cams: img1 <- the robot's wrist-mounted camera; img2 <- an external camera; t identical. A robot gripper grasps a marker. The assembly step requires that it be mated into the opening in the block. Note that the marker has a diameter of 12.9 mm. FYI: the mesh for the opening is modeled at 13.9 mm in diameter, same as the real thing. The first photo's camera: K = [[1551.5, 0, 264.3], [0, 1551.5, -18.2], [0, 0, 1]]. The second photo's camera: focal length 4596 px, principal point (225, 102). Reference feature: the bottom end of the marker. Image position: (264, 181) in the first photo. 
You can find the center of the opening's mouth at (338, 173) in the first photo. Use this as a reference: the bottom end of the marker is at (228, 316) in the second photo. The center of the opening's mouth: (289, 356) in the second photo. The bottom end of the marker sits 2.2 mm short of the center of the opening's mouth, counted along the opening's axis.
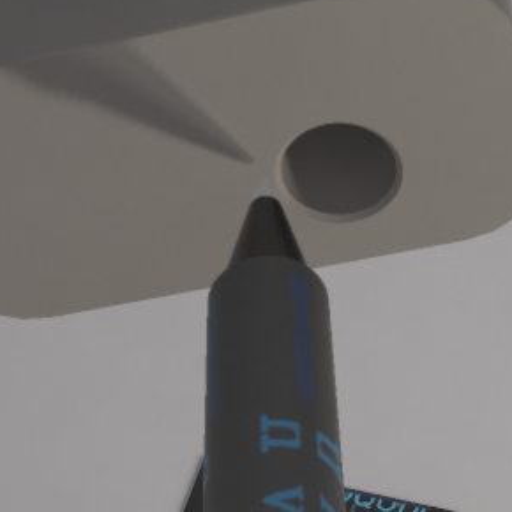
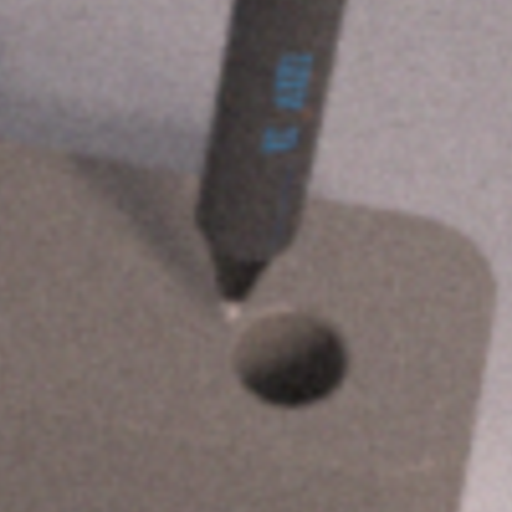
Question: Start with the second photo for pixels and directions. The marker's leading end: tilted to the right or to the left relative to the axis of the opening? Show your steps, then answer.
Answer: Leading end at (228, 316)
50 mm back along its center line: (274, 79)
If it were straight, that would be at (248, 84)
The difference has a component of 24.9 px to the right
At about 8.6 px/mm, that's 24.9 / 8.6 = 2.9 mm
Its back end leans asin(2.9 / 50) = 3° that way, so its leading end points to the left
Answer: Left
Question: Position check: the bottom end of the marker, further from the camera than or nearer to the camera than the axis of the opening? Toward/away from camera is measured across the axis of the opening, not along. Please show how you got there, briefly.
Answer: The second photo: leading end at (228, 316), opening at (289, 356)
The first photo: leading end at (264, 181), opening at (338, 173)
Let g be the gap along the axis, d the offset away from the second photo's camera, and s the offset to the right in the second photo
s ≈ -8.1 mm
In the second photo it looks 4.1 mm out along the axis: 0.54 g + 0.84 d + 0.01 s = 4.1
In the first photo it looks 0.8 mm out along the axis: 0.62 g - 0.74 d - 0.25 s = 0.8
Solving: g = 2.2 mm, d = 3.5 mm
Answer: Further
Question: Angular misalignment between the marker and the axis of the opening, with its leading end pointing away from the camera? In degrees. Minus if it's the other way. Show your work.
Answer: Leading end at (228, 316)
50 mm back along its center line: (274, 79)
If it were straight, that would be at (248, 84)
The difference has a component of 7.6 px further from the camera
At about 6.97 px/mm, that's 7.6 / 6.97 = 1.1 mm
Its back end leans asin(1.1 / 50) = 1° that way, so its leading end points nearer to the camera
Answer: -1
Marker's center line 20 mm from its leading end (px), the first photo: (267, 292)
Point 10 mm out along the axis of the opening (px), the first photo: (339, 228)
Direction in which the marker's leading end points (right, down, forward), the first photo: [-0.02, -0.49, 0.87]
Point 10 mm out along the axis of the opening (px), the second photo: (294, 313)
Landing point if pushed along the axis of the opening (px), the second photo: (227, 326)
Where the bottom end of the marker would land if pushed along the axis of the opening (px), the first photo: (265, 169)
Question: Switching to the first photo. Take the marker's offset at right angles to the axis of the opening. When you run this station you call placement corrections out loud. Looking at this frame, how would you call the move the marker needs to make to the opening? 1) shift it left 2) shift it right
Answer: 2
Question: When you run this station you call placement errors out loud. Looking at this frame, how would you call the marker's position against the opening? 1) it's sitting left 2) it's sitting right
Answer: 1
